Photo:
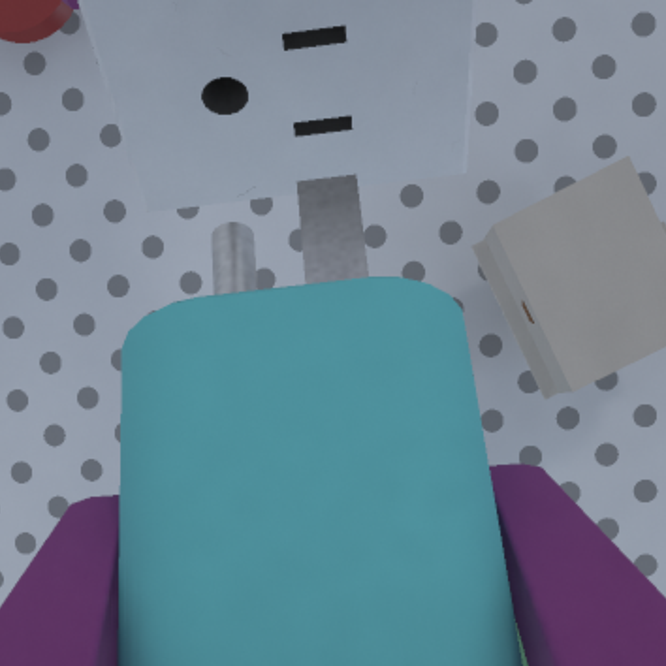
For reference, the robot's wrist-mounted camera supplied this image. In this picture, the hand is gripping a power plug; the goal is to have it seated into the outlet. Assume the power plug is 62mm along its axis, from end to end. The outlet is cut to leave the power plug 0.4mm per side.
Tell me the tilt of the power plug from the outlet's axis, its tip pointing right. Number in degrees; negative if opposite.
0
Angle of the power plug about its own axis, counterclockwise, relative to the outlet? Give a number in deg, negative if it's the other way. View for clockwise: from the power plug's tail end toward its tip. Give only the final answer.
0
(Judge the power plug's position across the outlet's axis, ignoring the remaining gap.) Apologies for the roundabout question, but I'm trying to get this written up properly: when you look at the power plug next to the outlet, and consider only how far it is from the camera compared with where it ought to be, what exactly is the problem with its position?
It's too far from the camera
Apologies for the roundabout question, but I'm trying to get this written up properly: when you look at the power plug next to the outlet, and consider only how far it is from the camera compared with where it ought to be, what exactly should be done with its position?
Move it closer to the camera
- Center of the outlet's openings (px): x=275, y=89
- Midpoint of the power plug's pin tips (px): x=284, y=227
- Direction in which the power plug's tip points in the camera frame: [-0.06, -0.89, 0.46]
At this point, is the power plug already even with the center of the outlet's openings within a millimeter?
No
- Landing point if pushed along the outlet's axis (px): x=275, y=111
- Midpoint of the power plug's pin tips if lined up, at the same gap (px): x=284, y=207
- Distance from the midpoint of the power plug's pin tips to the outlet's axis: 3.1 mm
